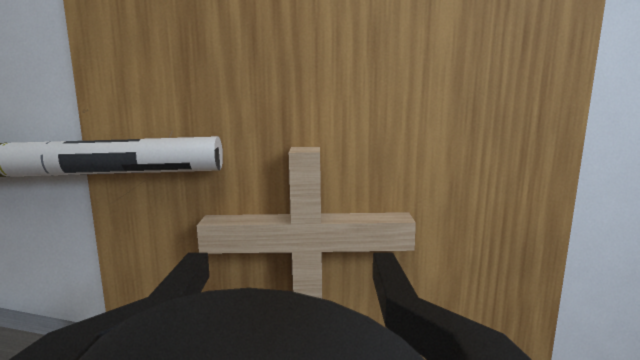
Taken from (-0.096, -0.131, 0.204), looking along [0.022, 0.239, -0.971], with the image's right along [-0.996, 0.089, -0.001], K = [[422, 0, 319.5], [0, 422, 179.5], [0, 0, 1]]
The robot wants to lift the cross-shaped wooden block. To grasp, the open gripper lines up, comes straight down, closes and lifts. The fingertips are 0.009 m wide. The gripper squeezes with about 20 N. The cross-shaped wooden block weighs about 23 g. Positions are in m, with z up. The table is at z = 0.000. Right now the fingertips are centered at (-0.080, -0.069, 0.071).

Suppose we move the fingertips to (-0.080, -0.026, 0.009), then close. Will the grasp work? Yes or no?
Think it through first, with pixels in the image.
Open fingertips: (252, 290) and (362, 290)
Their height above the table: 0.009 m
Way in: clear.
The fingers overlap it by 0.006 m from their tips.
Width at the pads: 0.014 m
Once gripped, the pads press on it head-on.
Weight: about 23 g
Center of mass: (306, 232), 0.031 m horizontally from the middle of where it's gripped
The pads can hold that.
Answer: Yes

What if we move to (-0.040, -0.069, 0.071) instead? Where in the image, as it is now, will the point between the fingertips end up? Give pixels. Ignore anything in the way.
(174, 274)

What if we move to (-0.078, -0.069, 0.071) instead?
(285, 265)

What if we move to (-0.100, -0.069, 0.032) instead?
(343, 221)

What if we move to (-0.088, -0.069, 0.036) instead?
(315, 227)

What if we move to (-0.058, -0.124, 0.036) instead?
(225, 101)

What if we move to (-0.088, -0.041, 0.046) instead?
(320, 299)
